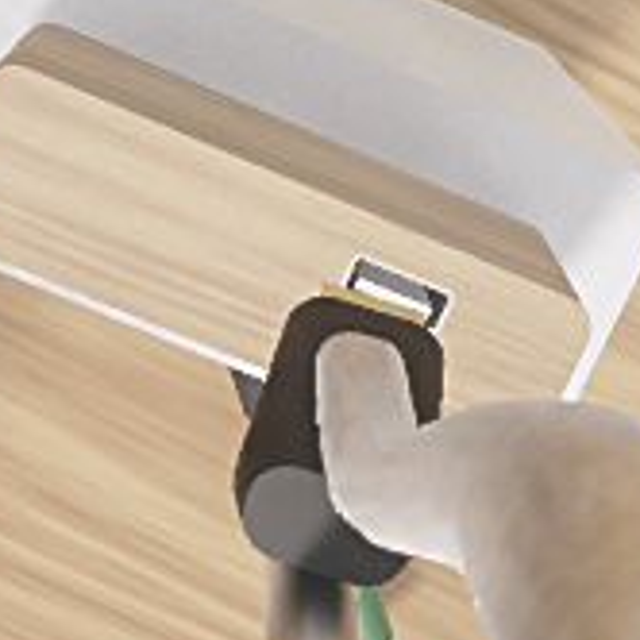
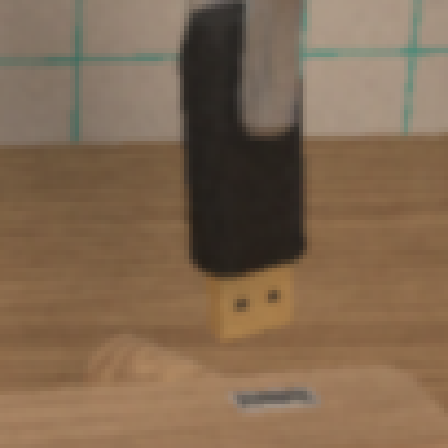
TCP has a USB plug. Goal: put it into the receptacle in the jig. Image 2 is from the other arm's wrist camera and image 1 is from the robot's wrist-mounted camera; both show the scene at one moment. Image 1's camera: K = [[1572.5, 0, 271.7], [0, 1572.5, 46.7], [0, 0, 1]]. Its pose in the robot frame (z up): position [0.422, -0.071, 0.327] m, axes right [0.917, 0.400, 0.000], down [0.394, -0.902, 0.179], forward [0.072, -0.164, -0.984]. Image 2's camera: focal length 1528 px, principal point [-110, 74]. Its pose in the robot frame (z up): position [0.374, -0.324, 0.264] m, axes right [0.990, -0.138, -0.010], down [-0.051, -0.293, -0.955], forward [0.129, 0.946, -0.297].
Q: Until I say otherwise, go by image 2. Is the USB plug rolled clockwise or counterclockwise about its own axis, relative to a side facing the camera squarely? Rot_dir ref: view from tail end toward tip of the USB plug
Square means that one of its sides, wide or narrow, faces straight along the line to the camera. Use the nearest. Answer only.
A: Counterclockwise
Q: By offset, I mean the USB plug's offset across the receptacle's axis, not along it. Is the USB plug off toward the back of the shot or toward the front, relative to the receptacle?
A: Toward the front
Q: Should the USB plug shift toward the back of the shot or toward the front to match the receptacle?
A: Toward the back
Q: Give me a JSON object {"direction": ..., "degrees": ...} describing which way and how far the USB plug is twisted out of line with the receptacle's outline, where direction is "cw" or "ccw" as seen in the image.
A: {"direction": "ccw", "degrees": 8}
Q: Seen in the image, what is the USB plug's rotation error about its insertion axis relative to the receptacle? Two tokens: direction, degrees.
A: anticlockwise 8
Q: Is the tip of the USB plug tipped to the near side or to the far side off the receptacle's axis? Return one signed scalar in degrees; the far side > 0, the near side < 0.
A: +5
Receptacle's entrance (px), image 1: [396, 293]
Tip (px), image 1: [369, 314]
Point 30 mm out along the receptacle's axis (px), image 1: [419, 392]
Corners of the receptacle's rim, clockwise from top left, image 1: [358, 256], [451, 295], [434, 330], [341, 291]
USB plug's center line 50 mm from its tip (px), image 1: [328, 521]
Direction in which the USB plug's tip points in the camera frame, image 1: [0.13, -0.17, 0.98]
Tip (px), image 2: [251, 326]
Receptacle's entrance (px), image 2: [275, 398]
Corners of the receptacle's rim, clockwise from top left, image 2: [231, 394], [306, 388], [319, 403], [242, 409]
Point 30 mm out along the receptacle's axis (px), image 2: [288, 219]
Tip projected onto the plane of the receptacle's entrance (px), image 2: [246, 400]
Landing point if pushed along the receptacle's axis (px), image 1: [363, 278]
